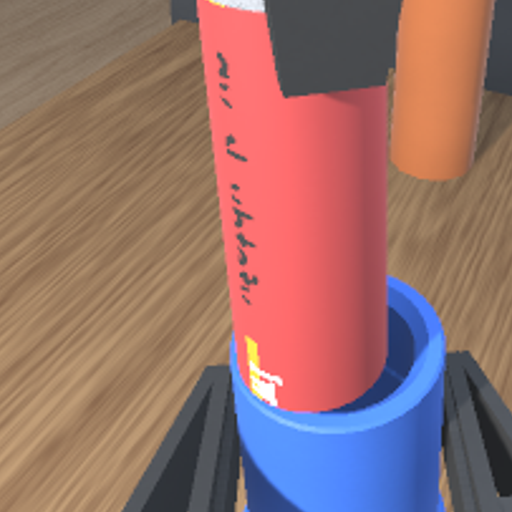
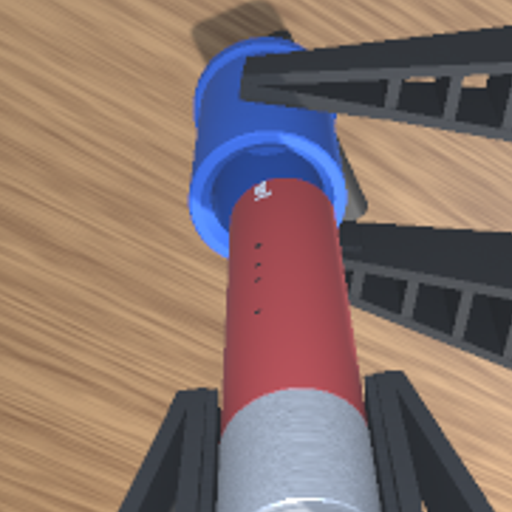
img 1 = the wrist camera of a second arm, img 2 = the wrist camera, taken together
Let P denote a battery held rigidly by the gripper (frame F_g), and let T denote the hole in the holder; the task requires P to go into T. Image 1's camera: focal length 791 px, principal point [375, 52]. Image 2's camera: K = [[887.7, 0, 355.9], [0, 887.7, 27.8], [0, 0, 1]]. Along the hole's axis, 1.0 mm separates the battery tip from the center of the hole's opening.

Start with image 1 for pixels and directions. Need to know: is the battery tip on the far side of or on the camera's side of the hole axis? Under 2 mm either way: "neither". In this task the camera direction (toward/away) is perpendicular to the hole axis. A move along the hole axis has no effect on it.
Camera's side
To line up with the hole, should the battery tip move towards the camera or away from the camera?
Away
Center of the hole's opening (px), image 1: [338, 338]
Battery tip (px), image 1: [312, 351]
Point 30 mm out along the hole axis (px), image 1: [331, 137]
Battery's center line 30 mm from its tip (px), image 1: [301, 145]
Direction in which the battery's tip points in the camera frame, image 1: [0.00, 0.90, 0.44]
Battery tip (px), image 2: [283, 222]
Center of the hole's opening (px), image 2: [268, 202]
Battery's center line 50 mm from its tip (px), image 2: [295, 452]
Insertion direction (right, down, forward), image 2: [-0.11, -0.35, 0.93]
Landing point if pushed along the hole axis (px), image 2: [282, 219]
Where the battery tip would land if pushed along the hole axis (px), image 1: [313, 357]
